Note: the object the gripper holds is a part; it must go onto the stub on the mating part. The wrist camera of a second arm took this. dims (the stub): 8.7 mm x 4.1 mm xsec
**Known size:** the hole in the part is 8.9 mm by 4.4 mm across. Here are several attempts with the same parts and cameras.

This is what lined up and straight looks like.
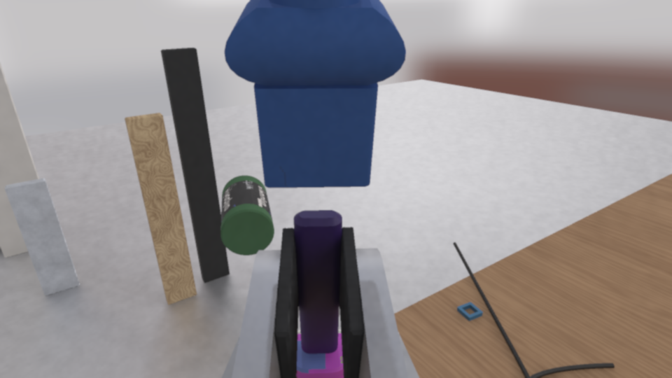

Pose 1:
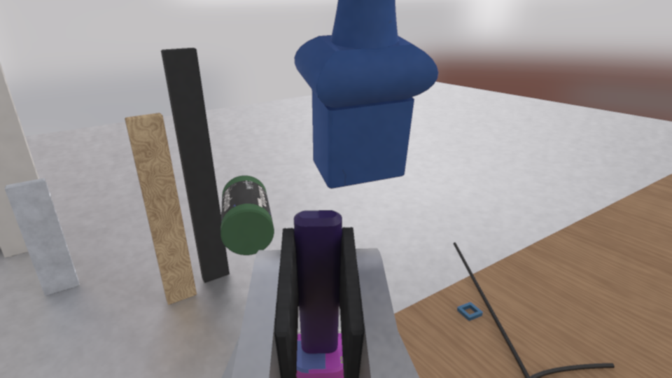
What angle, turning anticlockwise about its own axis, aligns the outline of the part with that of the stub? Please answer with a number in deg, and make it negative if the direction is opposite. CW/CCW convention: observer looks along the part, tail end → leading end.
-16

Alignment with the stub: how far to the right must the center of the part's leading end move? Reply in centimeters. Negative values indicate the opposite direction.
-0.72

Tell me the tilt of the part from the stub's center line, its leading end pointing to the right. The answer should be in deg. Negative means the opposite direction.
0

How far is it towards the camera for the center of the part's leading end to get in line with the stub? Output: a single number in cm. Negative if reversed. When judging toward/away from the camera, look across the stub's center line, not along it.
1.39

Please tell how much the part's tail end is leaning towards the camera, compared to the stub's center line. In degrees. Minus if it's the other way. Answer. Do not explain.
-2

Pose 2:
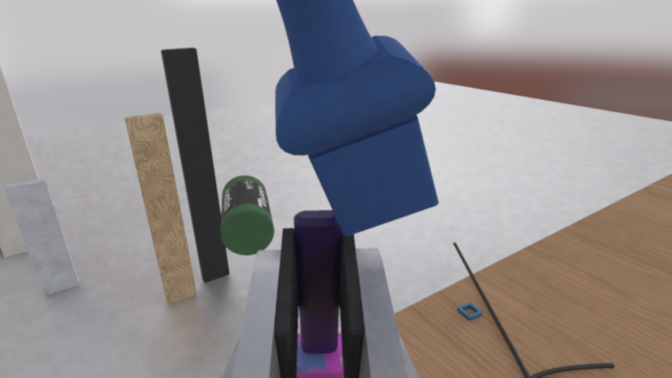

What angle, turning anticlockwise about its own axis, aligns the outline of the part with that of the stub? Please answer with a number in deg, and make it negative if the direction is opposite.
-5

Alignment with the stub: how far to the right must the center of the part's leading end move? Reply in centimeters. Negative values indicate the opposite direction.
-1.12

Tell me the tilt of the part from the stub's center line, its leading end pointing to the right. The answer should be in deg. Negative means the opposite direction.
20

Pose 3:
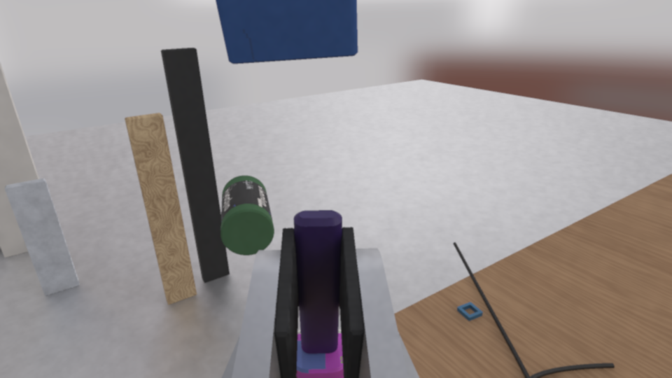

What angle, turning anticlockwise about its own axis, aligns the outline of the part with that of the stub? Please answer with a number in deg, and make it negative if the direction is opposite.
1

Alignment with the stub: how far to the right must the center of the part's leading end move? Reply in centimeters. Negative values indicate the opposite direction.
0.27

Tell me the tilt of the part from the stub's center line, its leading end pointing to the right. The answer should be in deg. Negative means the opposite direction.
4

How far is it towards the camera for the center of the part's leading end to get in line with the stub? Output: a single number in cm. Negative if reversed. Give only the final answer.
0.04

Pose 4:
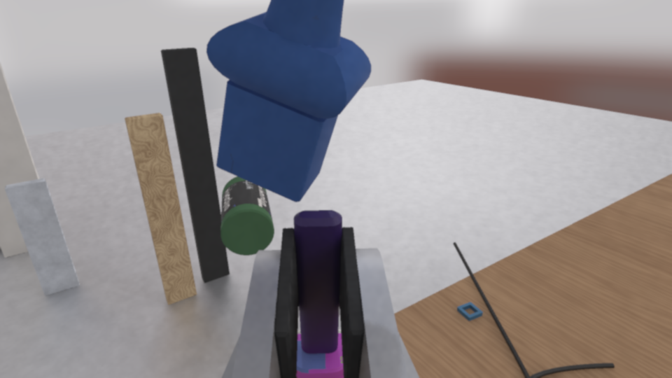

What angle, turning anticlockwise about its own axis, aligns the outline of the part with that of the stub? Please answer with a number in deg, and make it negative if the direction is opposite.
21

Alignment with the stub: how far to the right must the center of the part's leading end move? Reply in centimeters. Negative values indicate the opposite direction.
0.80

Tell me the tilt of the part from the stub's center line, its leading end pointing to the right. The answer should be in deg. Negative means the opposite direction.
-15

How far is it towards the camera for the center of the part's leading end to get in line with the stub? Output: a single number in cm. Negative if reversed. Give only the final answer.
0.71

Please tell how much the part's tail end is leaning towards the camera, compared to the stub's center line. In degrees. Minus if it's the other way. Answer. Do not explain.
2

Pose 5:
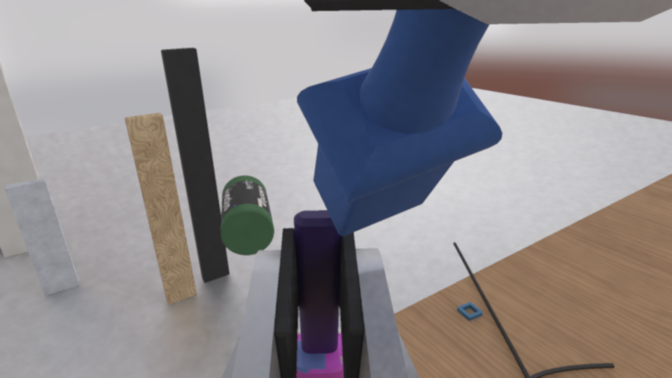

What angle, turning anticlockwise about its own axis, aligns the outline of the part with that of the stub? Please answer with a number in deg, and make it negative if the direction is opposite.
-24

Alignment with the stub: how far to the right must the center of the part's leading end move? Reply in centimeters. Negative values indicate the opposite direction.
-0.85

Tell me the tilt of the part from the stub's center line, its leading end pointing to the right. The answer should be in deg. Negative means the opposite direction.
-6

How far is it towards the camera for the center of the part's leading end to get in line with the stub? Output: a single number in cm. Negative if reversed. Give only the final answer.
0.04

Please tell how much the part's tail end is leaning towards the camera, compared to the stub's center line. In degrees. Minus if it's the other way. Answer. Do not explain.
27
